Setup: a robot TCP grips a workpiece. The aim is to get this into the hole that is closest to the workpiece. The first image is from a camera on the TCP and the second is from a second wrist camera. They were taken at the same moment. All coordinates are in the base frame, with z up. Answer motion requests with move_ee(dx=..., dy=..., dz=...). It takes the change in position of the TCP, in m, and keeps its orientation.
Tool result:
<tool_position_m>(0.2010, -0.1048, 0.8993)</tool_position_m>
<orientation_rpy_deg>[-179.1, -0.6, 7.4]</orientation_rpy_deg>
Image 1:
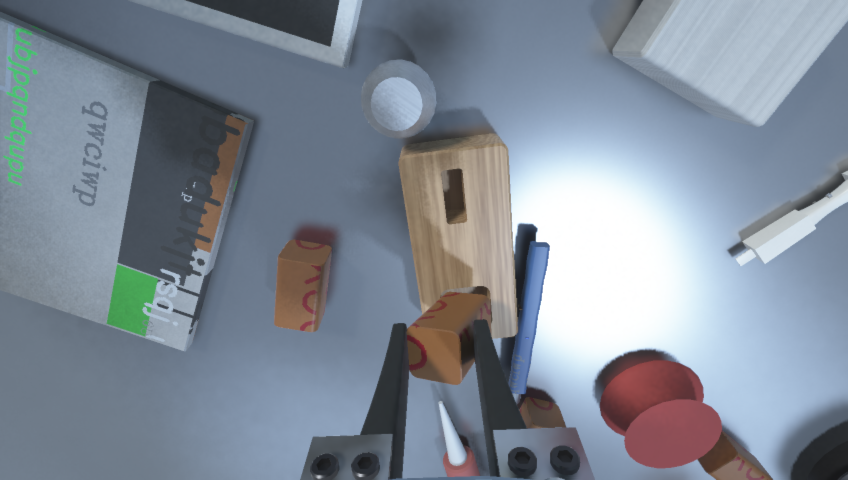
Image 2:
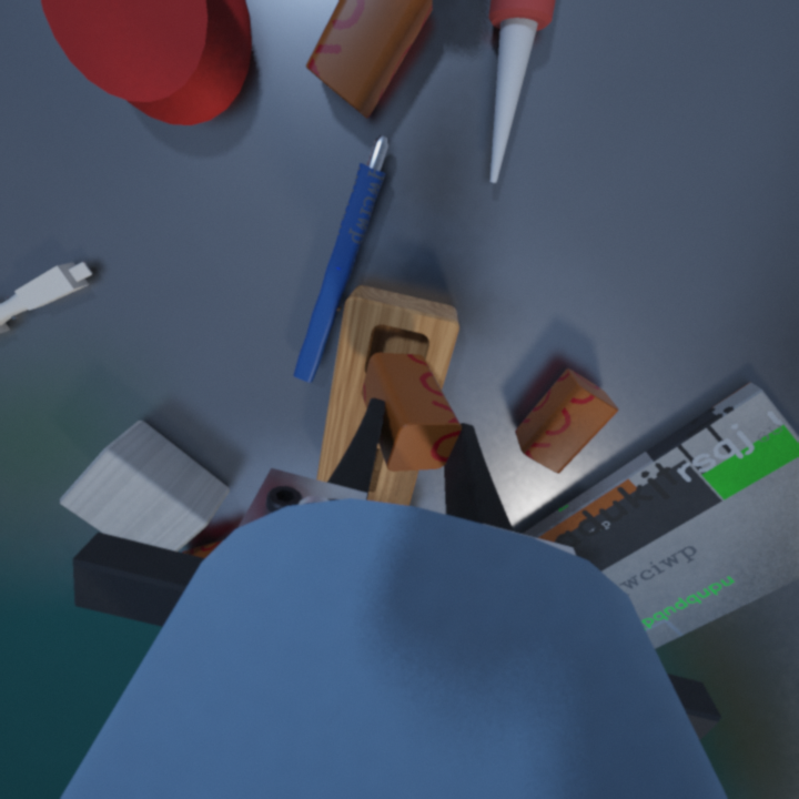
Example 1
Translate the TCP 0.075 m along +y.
move_ee(dx=0.0000, dy=0.0750, dz=0.0000)
